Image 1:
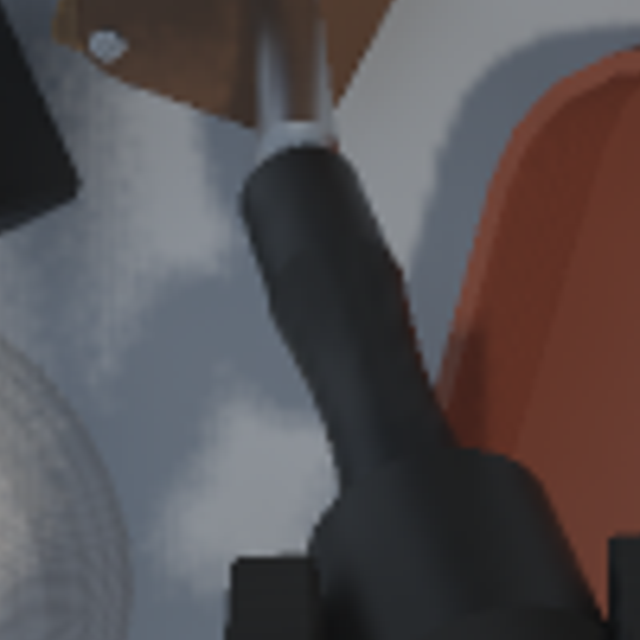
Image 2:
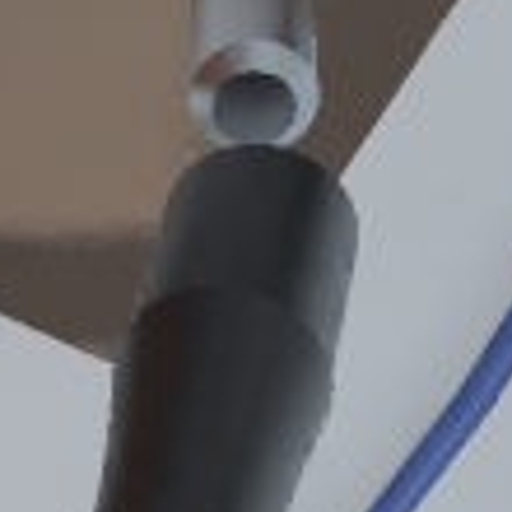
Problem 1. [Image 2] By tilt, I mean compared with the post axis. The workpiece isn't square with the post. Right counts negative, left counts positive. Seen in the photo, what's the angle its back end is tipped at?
8°

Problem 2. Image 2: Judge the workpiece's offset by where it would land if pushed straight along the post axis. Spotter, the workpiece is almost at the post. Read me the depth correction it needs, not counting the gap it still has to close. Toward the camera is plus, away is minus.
+2.9 mm
